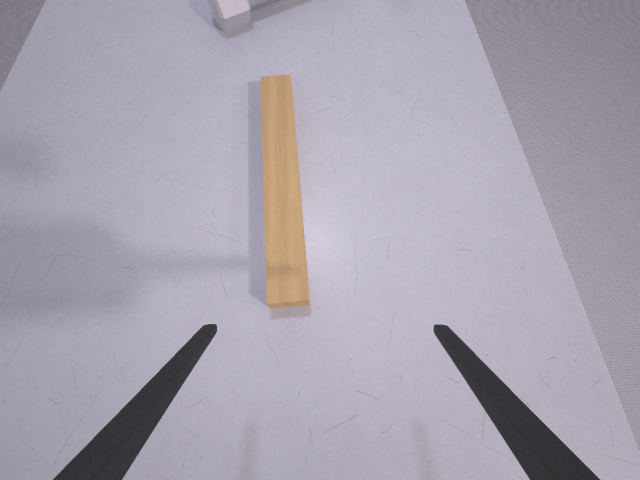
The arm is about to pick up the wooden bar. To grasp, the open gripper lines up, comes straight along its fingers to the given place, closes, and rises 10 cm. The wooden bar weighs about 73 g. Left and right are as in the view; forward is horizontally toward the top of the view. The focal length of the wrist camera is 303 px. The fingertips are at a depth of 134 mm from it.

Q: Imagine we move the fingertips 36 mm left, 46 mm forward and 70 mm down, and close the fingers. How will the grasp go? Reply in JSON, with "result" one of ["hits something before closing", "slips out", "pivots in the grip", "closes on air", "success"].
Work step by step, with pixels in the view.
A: Open fingertips: (208, 273) and (341, 273)
Their height above the table: 23 mm
Way in: clear.
Between the pads: nothing. They close 5 mm short of it.
Answer: {"result": "closes on air"}
